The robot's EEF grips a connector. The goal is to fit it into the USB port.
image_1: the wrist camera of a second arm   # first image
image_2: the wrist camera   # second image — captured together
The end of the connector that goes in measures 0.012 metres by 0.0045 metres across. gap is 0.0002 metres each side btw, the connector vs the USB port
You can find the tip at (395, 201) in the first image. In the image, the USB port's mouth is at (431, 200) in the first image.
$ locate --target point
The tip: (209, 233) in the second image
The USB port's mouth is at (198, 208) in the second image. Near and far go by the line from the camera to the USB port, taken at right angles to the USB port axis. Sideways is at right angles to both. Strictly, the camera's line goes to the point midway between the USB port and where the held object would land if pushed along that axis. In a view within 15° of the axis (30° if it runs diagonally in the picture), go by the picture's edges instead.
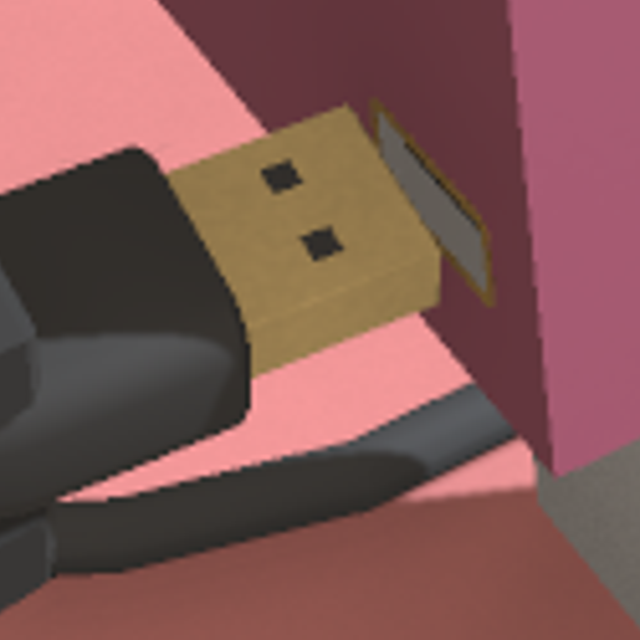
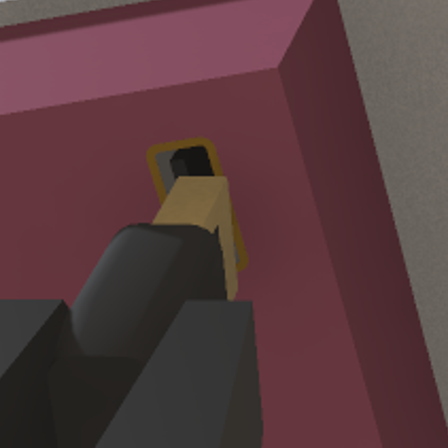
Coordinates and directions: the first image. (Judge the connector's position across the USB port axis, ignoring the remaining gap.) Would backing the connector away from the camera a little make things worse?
Yes
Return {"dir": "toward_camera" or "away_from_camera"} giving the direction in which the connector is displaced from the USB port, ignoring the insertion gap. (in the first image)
{"dir": "away_from_camera"}
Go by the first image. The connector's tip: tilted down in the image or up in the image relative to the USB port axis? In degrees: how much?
down, 2°
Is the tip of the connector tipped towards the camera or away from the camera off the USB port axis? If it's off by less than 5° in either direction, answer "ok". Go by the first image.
ok
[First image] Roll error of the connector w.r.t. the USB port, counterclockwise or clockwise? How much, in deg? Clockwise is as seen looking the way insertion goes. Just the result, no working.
clockwise, 11°
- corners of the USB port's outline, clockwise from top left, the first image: (376, 108), (481, 226), (488, 296), (384, 175)
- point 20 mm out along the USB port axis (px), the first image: (98, 346)
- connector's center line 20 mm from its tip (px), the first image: (56, 333)
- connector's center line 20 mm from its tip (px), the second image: (149, 353)
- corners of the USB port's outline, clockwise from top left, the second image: (153, 153), (205, 144), (240, 263), (190, 271)
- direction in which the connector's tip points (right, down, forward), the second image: [0.01, -0.40, 0.92]
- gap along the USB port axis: 1.3 mm
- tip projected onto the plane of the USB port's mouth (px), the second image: (212, 226)
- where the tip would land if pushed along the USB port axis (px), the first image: (415, 192)
